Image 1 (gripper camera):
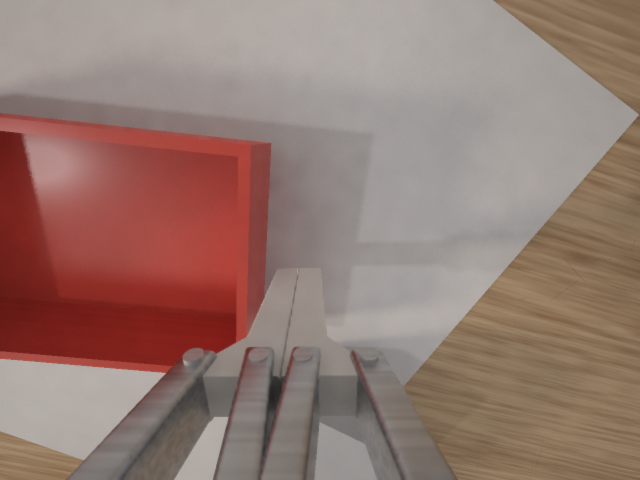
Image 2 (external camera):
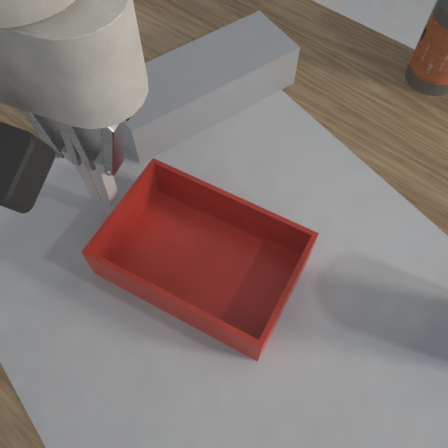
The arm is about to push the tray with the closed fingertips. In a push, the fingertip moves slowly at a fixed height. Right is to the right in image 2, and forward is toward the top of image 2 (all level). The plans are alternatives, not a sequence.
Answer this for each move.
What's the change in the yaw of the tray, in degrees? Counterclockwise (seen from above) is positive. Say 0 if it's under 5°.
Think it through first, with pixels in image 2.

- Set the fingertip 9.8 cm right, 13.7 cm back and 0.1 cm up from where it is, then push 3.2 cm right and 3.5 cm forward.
Center of mass: (202, 257)
Path: (229, 372) to (275, 319)
Looking along the push, its line passes 7.6 cm right of the center of mass.
Pushing on the right turns it counterclockwise.
Answer: 16

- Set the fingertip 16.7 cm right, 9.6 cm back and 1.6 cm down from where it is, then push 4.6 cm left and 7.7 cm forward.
Center of mass: (202, 257)
Path: (322, 318) to (255, 225)
Looking along the push, its line passes 5.1 cm right of the center of mass.
Pushing on the right turns it counterclockwise.
Answer: 29

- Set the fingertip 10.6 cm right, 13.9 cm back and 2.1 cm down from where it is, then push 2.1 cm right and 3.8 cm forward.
Center of mass: (202, 257)
Path: (239, 381) to (267, 327)
Looking along the push, its line passes 6.8 cm right of the center of mass.
Pushing on the right turns it counterclockwise.
Answer: 14
